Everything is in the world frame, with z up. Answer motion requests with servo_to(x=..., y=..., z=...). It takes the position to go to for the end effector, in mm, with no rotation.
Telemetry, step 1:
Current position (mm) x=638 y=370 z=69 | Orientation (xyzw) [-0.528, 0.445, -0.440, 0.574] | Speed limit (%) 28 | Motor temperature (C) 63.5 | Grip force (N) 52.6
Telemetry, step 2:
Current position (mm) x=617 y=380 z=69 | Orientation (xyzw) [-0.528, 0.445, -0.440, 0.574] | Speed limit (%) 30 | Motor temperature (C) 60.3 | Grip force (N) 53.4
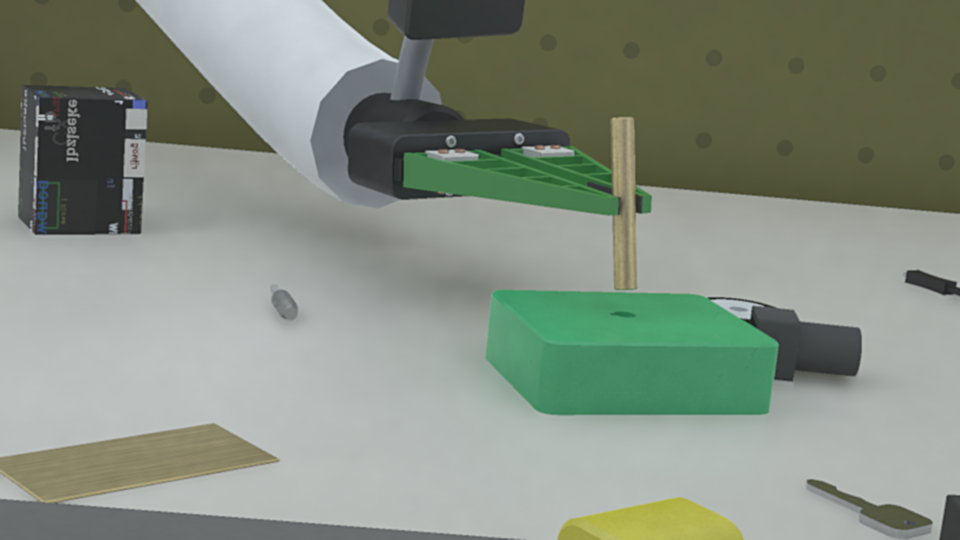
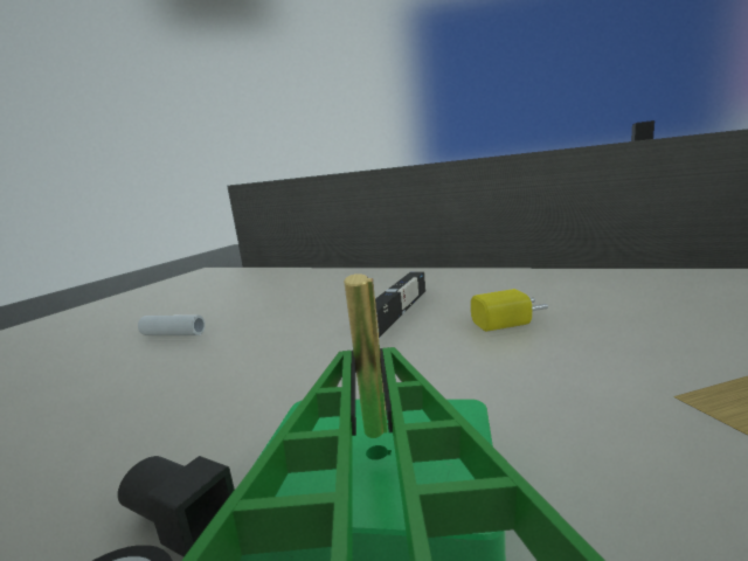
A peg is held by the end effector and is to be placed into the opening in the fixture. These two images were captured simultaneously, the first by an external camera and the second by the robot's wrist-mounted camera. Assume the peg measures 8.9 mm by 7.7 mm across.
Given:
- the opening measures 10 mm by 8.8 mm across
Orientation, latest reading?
[-0.528, 0.445, -0.440, 0.574]
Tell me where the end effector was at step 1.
x=638 y=370 z=69
